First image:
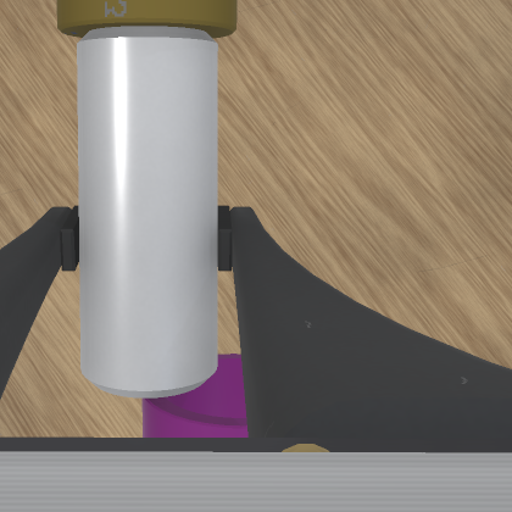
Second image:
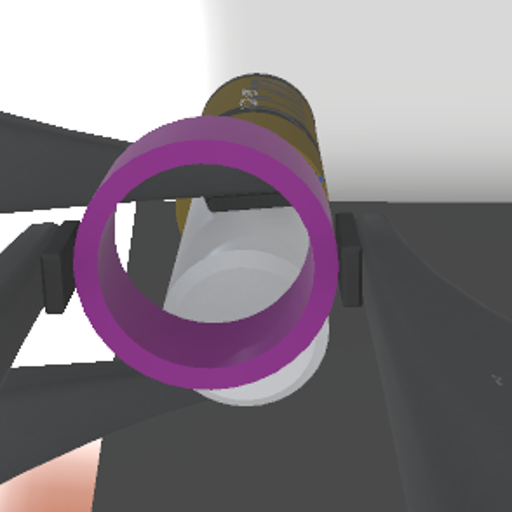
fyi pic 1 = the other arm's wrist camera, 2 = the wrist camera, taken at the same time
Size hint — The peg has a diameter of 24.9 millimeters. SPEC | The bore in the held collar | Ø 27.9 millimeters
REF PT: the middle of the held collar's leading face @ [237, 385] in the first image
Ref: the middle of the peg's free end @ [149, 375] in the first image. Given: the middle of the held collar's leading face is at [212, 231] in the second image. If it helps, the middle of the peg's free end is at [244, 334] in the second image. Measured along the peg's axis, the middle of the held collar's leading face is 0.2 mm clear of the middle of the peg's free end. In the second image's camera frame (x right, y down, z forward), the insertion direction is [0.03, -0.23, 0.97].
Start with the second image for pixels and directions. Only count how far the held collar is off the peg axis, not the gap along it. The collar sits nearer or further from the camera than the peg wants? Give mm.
Nearer, 15 mm.

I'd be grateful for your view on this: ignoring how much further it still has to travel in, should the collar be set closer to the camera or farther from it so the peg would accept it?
farther

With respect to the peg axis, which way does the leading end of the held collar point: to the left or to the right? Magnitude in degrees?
0°

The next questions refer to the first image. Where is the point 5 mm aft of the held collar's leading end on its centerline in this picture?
[237, 412]

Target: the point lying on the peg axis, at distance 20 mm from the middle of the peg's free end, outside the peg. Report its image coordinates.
[150, 481]

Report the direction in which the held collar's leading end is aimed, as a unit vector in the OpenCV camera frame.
[0.00, -1.00, -0.07]

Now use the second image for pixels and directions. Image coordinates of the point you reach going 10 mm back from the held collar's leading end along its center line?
[207, 255]

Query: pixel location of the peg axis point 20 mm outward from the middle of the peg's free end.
[240, 399]

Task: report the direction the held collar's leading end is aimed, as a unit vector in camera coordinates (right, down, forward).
[0.03, -0.23, 0.97]

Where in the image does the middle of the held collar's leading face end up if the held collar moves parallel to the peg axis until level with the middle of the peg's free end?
[212, 231]

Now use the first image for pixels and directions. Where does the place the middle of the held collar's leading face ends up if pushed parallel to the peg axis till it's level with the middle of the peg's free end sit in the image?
[237, 384]

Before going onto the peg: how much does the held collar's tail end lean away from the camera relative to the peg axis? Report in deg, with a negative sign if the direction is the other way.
0
